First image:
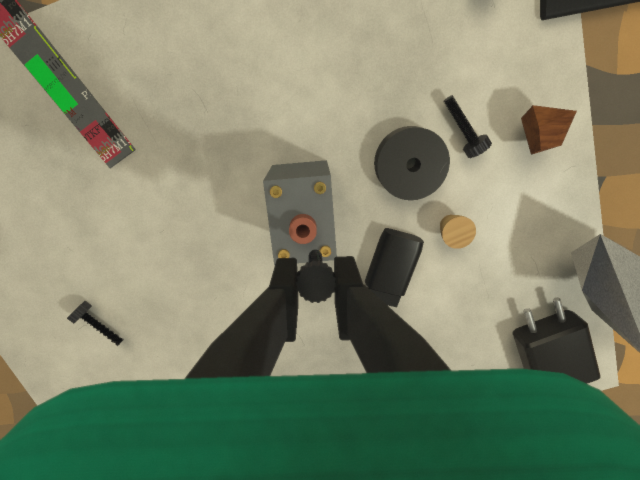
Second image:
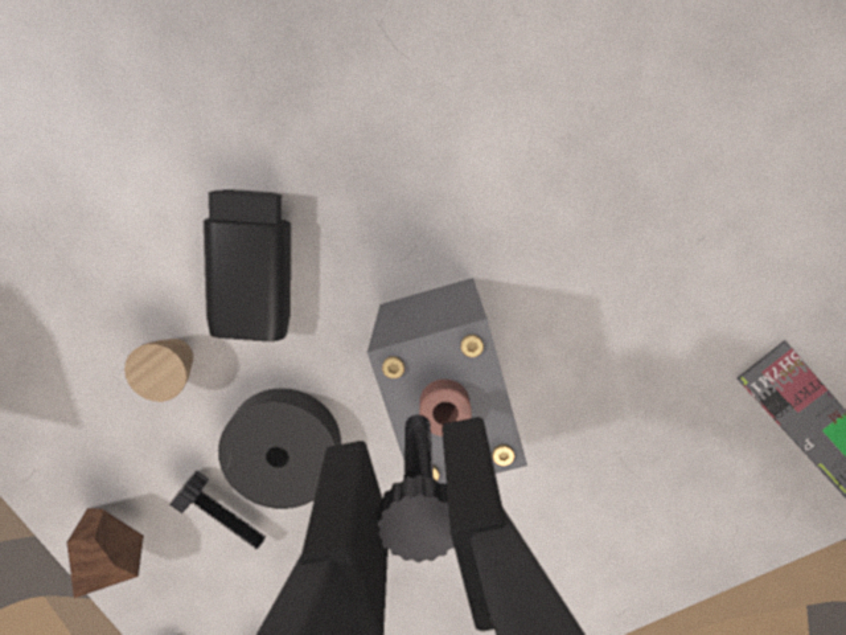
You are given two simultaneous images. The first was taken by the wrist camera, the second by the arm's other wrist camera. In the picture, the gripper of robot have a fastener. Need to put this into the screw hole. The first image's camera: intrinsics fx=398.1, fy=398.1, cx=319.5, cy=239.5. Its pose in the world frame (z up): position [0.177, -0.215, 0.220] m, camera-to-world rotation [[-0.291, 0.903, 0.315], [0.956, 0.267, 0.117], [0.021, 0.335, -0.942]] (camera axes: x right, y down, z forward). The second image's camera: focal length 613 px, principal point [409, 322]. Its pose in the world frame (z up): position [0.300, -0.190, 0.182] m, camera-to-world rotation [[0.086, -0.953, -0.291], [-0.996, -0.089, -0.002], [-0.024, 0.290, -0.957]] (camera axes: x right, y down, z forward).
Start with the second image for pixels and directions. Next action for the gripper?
Tilt the fastener's rear end 4.6 degrees to the near side, pivoting on its leading end. Move the fastener 7 mm right and 5 mm to the far side. Then guide it straight in.
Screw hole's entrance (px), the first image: [302, 231]
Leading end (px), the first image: [315, 255]
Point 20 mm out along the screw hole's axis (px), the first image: [301, 246]
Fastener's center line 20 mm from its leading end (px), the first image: [315, 270]
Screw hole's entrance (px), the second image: [445, 413]
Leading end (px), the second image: [417, 425]
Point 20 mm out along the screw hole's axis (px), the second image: [448, 452]
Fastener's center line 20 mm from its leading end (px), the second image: [418, 479]
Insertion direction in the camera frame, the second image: [0.02, -0.29, 0.96]
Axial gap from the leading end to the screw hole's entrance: 16 mm
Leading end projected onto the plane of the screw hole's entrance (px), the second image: [418, 396]
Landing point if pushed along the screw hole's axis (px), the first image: [314, 243]
